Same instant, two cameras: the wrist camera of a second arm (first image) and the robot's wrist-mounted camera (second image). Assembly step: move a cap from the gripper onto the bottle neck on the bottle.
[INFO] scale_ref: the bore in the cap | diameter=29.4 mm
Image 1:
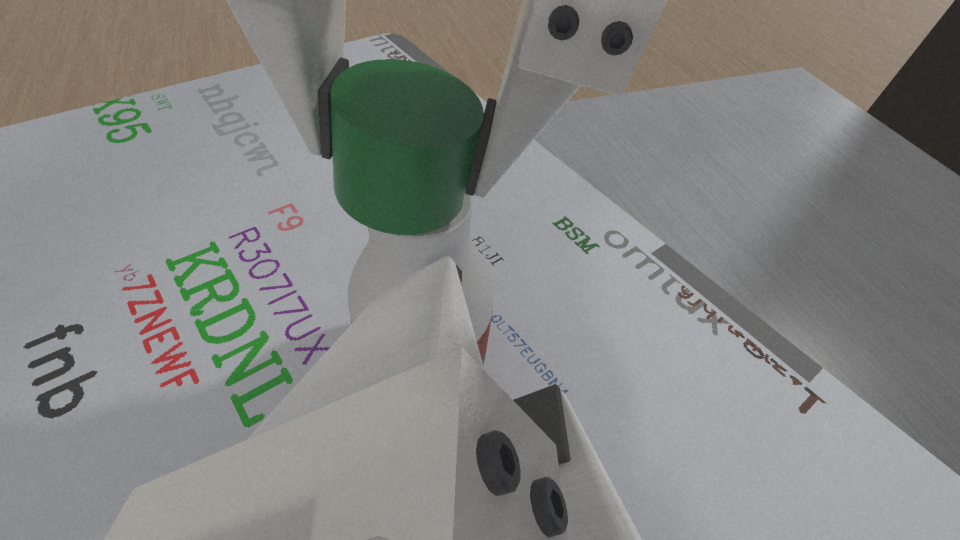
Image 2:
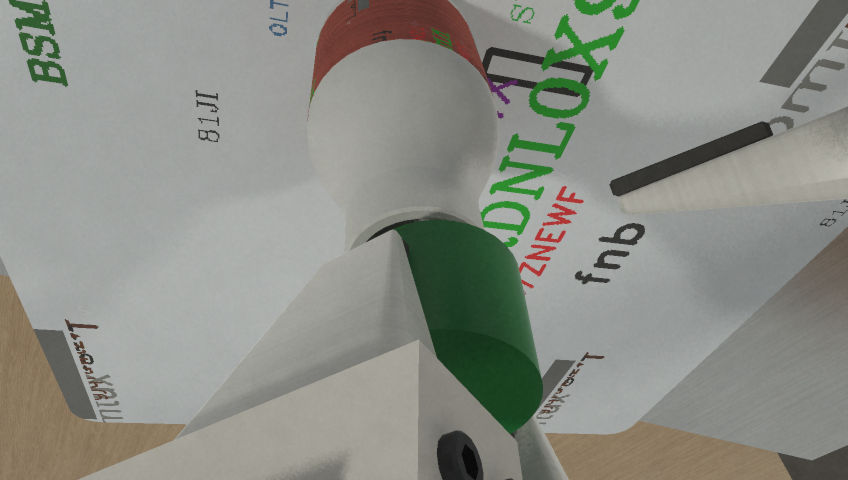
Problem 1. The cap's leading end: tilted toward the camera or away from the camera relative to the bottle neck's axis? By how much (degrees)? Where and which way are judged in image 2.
away, 6 degrees
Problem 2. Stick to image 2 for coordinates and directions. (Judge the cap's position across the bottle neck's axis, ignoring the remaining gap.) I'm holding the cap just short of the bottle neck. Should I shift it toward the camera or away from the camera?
I should shift it toward the camera.
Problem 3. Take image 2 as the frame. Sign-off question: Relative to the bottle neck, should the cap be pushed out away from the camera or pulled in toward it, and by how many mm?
In toward the camera, 3.4 mm
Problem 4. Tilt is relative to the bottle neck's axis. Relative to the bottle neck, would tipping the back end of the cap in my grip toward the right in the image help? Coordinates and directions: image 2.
Yes
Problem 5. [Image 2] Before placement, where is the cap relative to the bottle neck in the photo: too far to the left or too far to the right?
It's too far to the right.
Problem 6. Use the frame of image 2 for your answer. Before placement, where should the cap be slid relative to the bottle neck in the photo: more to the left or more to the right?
It should be slid more to the left.
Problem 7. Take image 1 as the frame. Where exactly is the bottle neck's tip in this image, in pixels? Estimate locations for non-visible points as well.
(418, 198)
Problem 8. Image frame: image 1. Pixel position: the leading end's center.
(400, 188)
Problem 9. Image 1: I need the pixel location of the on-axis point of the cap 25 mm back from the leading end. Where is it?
(409, 100)
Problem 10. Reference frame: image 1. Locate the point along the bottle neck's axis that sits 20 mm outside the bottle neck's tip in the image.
(416, 132)
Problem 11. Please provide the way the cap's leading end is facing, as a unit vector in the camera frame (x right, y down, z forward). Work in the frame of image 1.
[-0.22, 0.61, 0.76]
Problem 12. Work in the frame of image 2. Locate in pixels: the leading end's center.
(436, 285)
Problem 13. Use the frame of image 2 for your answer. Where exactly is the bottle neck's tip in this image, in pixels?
(417, 262)
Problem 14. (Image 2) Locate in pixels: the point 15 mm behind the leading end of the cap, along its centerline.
(438, 346)
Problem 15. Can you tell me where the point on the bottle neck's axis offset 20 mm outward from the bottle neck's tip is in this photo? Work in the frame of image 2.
(426, 350)
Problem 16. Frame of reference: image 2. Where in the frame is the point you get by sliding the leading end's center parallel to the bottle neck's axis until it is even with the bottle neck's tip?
(434, 271)
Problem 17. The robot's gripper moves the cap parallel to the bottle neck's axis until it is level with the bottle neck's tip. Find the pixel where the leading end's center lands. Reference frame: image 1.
(400, 199)
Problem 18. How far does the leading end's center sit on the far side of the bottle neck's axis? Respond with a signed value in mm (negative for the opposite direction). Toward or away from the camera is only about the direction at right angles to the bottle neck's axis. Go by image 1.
-0.1
